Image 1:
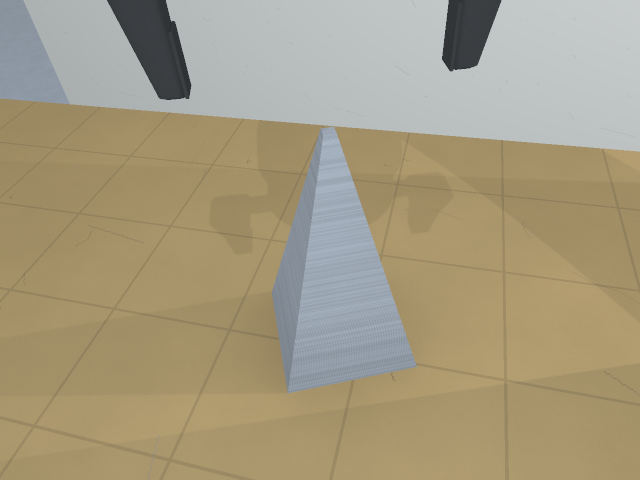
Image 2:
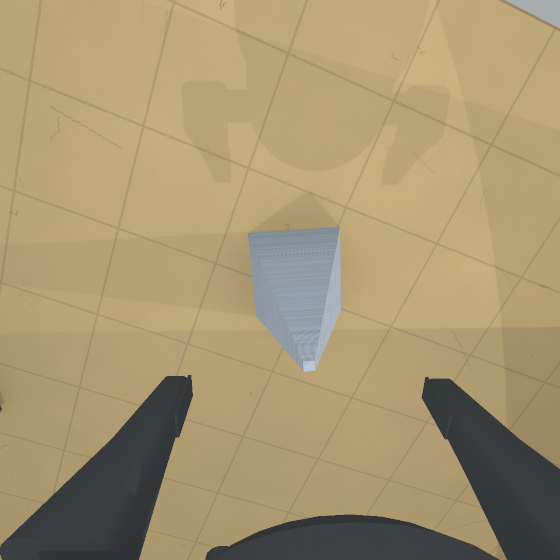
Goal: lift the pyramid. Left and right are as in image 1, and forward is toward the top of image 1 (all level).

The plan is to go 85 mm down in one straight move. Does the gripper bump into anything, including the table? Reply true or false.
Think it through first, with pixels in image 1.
Path of the gripper's tip: (319, 78) to (332, 285)
Height above the table: 108 mm to 24 mm
After 68 mm, the body of the gripper hits the pyramid at (333, 127).
Answer: true
